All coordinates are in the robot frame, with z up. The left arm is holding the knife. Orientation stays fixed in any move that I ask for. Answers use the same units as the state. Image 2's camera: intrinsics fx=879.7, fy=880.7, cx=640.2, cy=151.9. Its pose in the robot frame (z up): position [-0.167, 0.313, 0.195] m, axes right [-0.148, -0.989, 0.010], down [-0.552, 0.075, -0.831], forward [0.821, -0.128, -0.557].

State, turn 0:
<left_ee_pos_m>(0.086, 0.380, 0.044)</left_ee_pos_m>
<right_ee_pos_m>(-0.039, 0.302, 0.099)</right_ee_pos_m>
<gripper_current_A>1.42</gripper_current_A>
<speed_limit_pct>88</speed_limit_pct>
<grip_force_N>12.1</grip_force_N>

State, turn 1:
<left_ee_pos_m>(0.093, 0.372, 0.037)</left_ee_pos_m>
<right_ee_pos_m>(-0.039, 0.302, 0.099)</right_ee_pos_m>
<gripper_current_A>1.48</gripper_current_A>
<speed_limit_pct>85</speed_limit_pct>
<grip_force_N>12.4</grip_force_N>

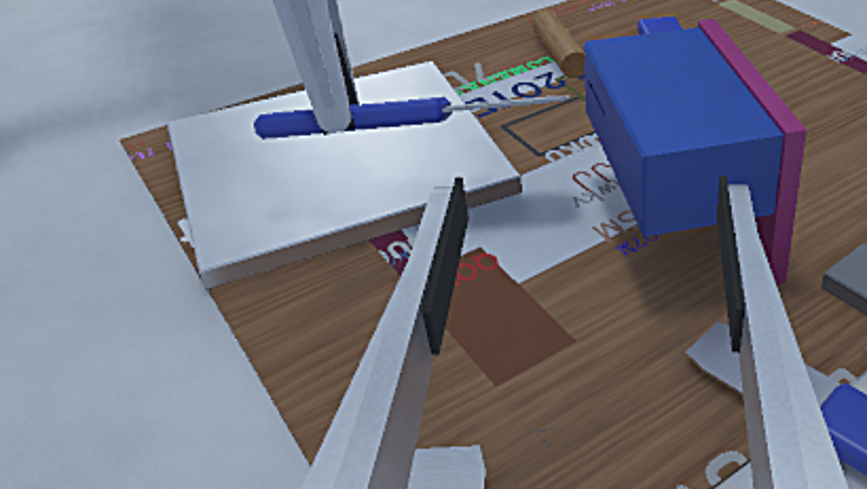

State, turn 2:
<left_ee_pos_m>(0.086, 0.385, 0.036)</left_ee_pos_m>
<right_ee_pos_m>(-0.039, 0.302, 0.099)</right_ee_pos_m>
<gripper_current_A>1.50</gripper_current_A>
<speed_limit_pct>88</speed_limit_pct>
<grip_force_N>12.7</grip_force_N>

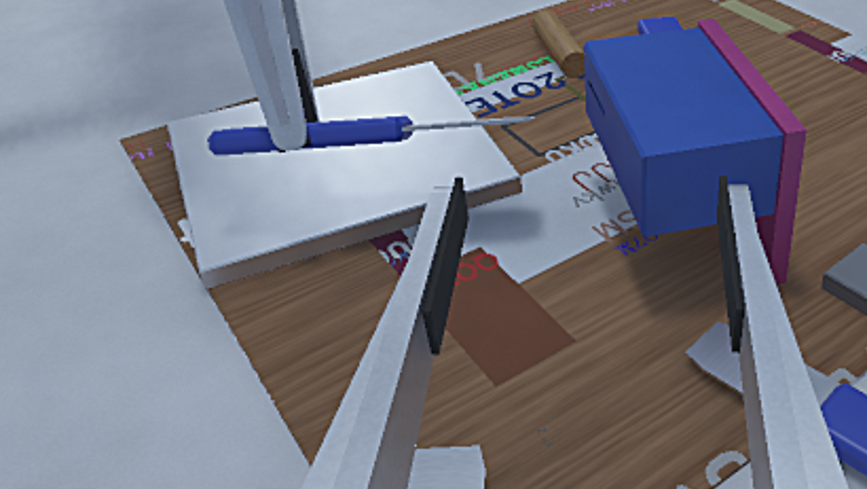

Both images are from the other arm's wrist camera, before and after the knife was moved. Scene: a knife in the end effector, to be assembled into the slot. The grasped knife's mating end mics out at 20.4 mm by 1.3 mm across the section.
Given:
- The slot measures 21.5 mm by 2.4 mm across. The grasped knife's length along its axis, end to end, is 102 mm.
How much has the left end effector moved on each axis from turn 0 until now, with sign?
(0.000, 0.005, -0.008)
